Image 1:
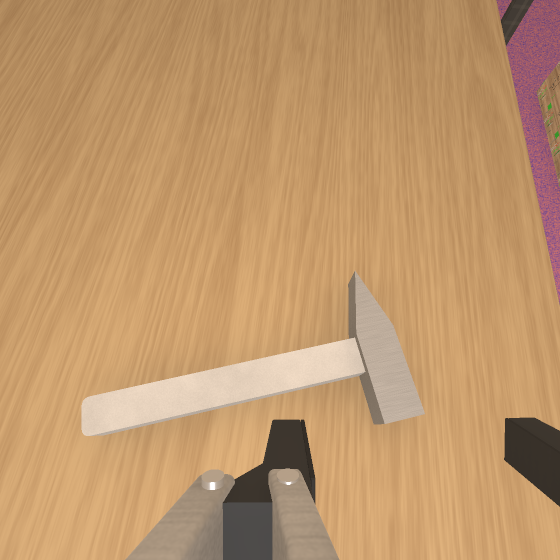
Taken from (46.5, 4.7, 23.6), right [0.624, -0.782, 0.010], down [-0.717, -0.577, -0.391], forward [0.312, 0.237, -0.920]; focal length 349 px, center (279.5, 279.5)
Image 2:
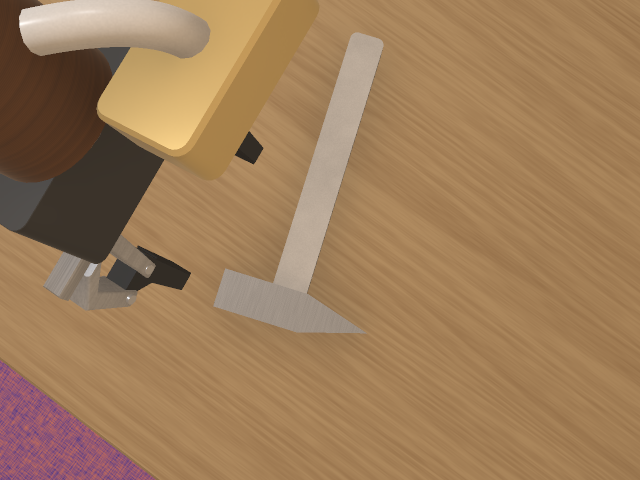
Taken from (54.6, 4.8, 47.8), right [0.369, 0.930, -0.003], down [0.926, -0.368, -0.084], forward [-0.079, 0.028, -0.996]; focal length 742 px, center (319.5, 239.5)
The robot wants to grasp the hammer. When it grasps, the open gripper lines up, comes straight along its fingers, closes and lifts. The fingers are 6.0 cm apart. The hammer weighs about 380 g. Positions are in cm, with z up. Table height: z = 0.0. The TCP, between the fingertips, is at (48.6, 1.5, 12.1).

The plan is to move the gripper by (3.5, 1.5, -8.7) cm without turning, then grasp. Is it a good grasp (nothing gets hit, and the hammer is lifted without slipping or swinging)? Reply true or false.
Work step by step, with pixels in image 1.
Open fingertips: (308, 365) and (413, 364)
Their height above the table: 3.4 cm
Way in: clear.
Between the pads: nothing. They close 0.8 cm short of it.
Answer: false
